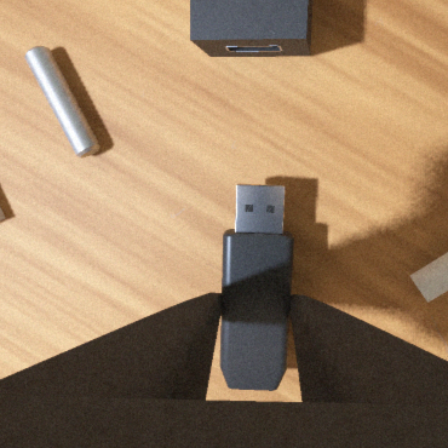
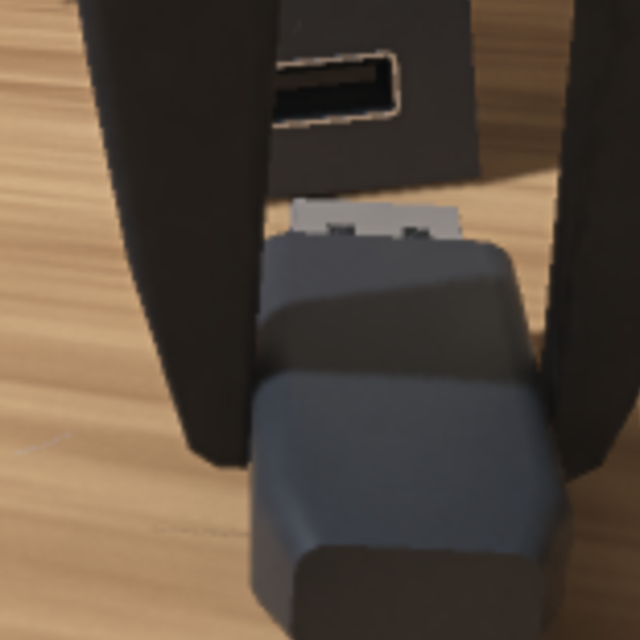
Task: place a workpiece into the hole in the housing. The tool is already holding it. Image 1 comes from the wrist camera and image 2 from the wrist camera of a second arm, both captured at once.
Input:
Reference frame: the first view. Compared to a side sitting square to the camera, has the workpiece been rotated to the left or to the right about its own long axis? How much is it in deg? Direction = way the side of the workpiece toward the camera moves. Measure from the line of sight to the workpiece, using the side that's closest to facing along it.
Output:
0 degrees
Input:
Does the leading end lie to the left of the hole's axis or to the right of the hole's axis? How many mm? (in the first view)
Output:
2.5 mm right
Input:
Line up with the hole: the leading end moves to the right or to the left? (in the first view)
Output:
left
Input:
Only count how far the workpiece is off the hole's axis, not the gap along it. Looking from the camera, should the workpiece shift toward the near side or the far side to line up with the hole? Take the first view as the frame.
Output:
Far side
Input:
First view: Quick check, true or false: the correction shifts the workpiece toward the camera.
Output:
False
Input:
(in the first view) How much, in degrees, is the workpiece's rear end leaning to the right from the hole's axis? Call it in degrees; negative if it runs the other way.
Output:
-1
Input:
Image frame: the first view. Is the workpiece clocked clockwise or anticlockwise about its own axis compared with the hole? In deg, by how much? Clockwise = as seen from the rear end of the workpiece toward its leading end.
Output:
9 degrees clockwise
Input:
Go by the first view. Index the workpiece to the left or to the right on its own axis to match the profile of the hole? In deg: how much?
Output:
9 degrees left
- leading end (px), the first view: (260, 184)
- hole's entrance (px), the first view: (253, 48)
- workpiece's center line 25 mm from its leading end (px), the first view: (256, 281)
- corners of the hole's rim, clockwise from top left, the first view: (225, 46), (278, 46), (281, 50), (230, 51)
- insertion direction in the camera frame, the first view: [0.02, -0.98, -0.20]
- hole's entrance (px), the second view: (319, 91)
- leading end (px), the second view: (372, 230)
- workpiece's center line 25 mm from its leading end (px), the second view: (390, 379)
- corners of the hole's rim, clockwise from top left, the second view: (242, 71), (391, 55), (396, 111), (248, 126)
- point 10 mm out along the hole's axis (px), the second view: (324, 132)
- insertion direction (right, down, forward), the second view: [0.01, -0.44, 0.90]
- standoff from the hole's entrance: 31.8 mm
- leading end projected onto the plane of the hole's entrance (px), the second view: (350, 85)
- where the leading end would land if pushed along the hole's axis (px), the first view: (264, 48)
